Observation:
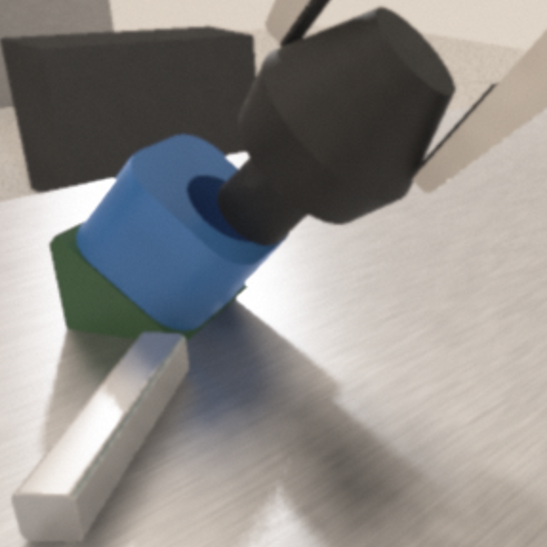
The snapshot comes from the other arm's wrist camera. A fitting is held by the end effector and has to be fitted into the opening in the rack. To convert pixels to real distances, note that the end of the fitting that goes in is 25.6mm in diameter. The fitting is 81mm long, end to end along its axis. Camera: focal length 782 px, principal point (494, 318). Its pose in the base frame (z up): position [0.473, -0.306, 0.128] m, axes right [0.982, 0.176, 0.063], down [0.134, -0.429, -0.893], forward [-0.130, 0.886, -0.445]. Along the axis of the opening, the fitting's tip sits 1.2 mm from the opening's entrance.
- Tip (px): (249, 216)
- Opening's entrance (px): (227, 208)
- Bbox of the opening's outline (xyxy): [187, 175, 264, 241]
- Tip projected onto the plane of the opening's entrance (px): (247, 218)
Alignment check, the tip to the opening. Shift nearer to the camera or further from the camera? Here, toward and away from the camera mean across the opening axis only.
Nearer
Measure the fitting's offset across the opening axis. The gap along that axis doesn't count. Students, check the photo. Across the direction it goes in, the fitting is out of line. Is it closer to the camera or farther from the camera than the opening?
Farther
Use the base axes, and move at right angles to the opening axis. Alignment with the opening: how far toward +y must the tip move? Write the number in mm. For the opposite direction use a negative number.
-3.8
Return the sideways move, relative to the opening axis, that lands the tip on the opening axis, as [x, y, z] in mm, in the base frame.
[-4.8, -3.8, 4.1]
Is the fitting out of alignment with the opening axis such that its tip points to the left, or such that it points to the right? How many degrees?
Left, 4°
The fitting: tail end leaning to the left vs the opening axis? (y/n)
No
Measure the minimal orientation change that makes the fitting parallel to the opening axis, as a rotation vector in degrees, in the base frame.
[0, -4, 0]
